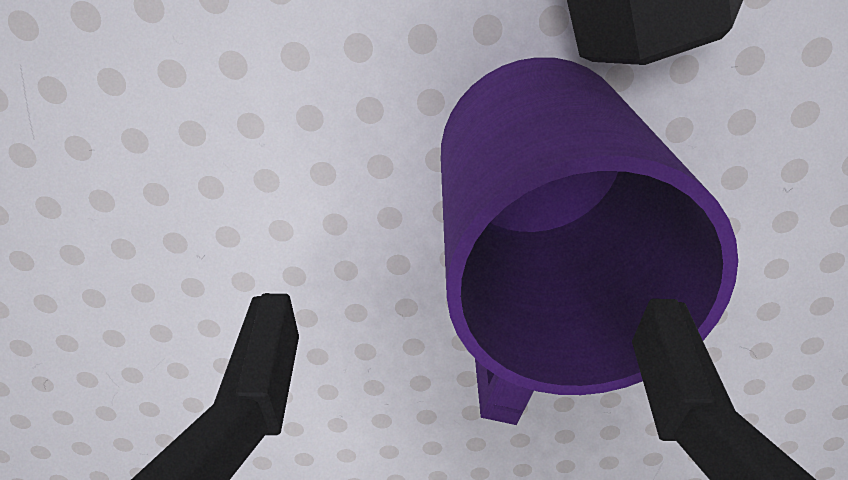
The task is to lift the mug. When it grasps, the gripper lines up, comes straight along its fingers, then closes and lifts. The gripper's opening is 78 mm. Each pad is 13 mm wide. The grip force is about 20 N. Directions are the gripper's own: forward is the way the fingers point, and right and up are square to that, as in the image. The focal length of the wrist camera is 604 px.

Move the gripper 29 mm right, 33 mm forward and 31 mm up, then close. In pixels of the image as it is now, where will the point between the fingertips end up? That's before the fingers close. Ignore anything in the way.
(596, 120)

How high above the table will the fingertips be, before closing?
79 mm

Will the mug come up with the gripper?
No.
